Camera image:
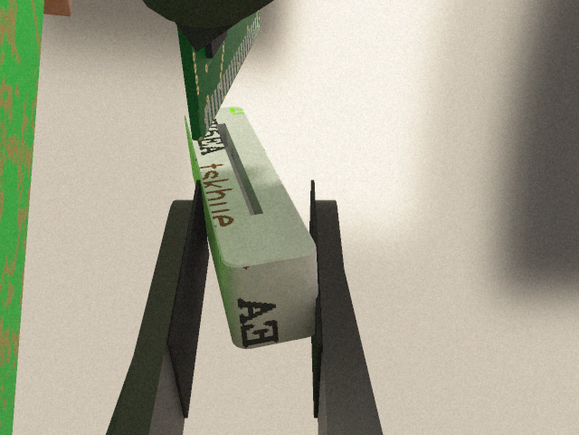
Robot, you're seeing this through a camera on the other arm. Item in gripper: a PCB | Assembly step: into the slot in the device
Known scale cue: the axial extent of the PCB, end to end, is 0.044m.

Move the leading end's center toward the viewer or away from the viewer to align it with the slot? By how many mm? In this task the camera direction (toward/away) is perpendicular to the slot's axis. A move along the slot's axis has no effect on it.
11 mm away
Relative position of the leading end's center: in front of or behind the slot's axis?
In front
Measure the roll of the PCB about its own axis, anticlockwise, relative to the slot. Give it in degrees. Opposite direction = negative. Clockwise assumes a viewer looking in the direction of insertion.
-21
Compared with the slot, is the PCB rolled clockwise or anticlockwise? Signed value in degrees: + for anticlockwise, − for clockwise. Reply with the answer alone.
-21
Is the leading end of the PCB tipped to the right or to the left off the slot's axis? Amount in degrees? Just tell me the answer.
1° left
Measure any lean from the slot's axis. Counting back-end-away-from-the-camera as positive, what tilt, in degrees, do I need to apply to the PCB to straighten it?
7 degrees
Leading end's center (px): (231, 76)
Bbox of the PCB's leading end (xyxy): [193, 32, 259, 140]
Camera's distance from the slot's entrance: 12.8 cm
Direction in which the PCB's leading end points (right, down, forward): [0.03, 0.82, 0.58]
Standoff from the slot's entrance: 21 mm
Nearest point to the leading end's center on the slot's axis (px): (225, 61)
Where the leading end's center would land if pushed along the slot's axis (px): (243, 184)
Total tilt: 7°
